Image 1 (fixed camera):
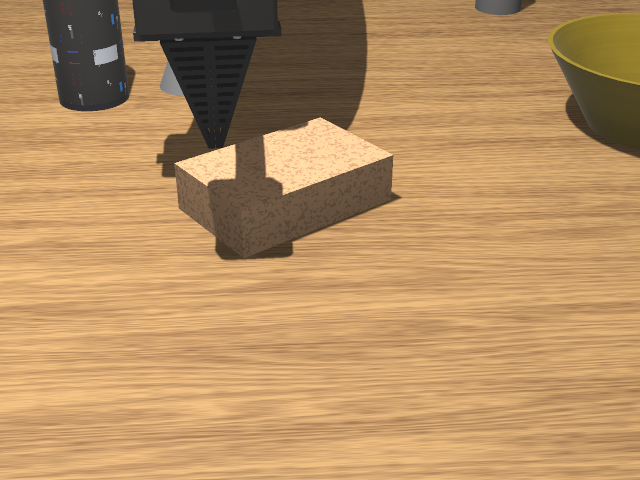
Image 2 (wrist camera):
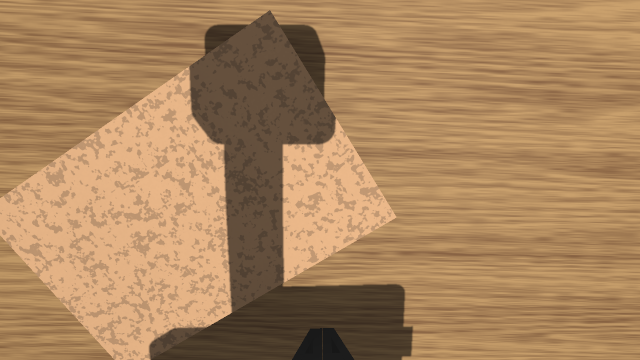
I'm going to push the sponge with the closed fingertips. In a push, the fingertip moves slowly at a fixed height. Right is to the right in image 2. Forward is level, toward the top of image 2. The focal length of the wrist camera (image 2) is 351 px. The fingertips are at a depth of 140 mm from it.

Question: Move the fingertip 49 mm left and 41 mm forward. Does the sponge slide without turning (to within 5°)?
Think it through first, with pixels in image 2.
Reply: The push goes from (322, 339) to (190, 244).
In image 2, it goes mostly left.
The center of mass is at (204, 200).
The push's line passes below the center of mass.
Pushing left, below the center of mass, turns it clockwise.
Answer: No.
